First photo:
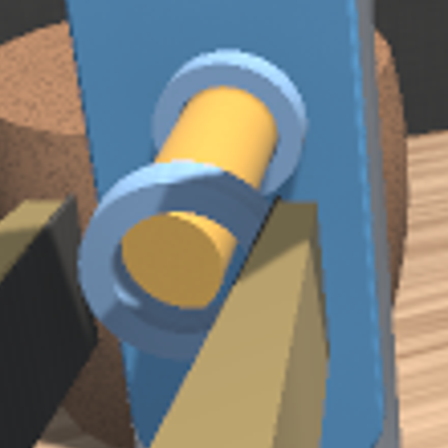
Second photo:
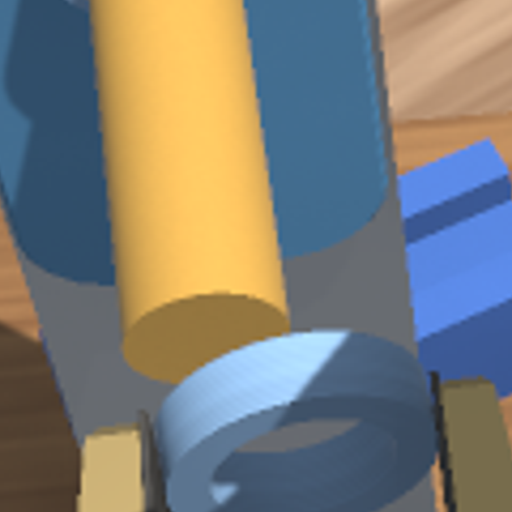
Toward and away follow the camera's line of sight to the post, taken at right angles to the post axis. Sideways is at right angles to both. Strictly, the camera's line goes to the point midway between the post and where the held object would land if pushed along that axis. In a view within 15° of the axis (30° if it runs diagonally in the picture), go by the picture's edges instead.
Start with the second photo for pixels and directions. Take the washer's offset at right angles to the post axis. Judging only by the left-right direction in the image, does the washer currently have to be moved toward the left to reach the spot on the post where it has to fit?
Yes
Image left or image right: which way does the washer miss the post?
Image right
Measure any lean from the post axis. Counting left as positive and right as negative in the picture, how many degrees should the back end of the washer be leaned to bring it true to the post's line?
3°
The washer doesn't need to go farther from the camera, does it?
Yes, it does.
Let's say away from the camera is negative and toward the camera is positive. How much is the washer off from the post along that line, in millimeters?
+8.3 mm
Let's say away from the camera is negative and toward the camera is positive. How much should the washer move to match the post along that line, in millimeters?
-8.3 mm
